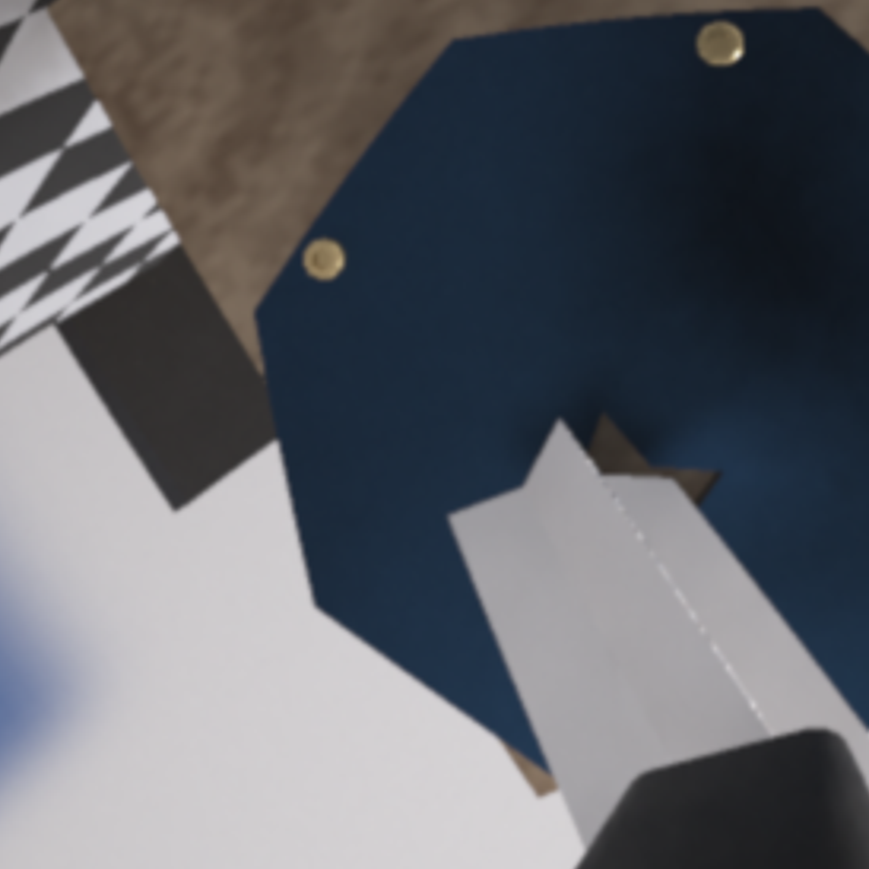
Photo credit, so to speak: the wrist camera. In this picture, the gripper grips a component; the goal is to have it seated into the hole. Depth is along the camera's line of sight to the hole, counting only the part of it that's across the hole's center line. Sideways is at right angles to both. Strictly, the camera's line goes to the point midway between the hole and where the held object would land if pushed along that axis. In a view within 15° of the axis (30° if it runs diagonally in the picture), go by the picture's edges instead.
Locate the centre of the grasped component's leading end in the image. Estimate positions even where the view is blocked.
(561, 524)
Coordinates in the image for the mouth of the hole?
(622, 519)
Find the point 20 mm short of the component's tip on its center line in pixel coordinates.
(608, 607)
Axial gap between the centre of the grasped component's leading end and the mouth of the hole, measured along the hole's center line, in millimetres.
13 mm
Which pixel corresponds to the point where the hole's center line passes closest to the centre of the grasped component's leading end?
(613, 554)
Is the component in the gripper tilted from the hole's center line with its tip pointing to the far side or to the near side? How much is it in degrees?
1° to the near side
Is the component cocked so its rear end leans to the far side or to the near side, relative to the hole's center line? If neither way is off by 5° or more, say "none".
none
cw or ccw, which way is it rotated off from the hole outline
cw
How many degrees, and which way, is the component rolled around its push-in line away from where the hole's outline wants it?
9° clockwise.
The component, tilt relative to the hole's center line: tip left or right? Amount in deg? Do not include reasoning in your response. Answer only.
24° left
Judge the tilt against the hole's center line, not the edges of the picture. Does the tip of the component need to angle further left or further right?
Further right
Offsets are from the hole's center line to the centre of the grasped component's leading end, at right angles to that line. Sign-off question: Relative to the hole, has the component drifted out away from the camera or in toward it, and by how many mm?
In toward the camera, 2 mm
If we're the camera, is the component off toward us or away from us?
toward us
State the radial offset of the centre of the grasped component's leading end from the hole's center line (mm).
7
